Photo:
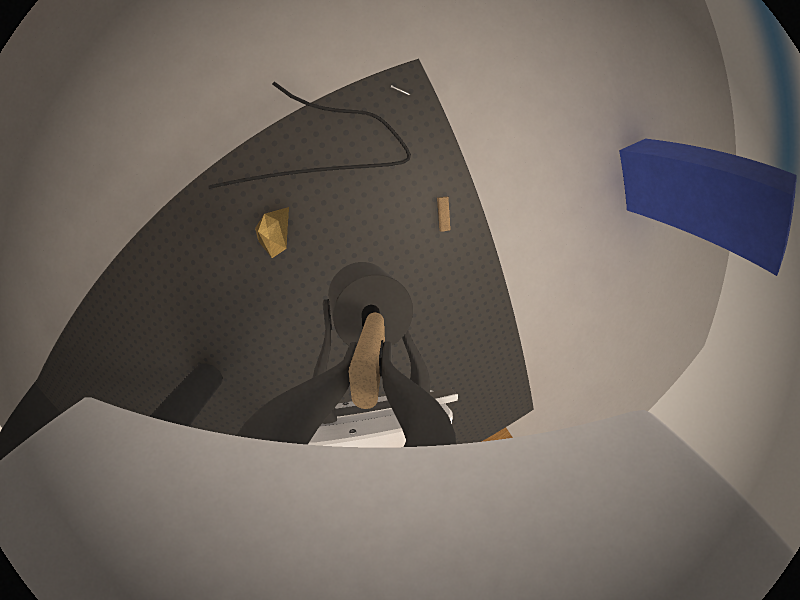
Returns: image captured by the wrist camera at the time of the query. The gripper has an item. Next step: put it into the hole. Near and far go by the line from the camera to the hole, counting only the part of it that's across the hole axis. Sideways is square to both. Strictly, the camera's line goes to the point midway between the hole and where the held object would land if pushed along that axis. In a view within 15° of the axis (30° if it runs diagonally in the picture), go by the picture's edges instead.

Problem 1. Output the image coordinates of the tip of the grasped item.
(375, 330)

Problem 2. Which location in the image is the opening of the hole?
(371, 322)

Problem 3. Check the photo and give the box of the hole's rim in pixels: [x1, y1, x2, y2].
[361, 304, 380, 339]

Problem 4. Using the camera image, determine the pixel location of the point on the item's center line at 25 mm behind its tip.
(370, 351)

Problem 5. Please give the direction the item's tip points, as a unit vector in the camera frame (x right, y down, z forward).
[-0.01, -0.23, 0.97]

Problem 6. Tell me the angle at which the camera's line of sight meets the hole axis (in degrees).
24°

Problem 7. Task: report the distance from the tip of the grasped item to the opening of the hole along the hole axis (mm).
10 mm

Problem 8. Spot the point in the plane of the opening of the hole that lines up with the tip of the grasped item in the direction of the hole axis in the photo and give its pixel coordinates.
(371, 322)

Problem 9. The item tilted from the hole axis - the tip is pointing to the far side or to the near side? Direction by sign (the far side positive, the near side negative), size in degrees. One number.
11

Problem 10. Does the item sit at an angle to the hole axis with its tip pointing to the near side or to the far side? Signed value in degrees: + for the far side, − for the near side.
11

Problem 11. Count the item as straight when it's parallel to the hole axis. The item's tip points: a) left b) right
b

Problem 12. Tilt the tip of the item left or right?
Left

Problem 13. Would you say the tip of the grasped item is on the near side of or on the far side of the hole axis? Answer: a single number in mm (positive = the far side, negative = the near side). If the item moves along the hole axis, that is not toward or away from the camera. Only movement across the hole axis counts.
0
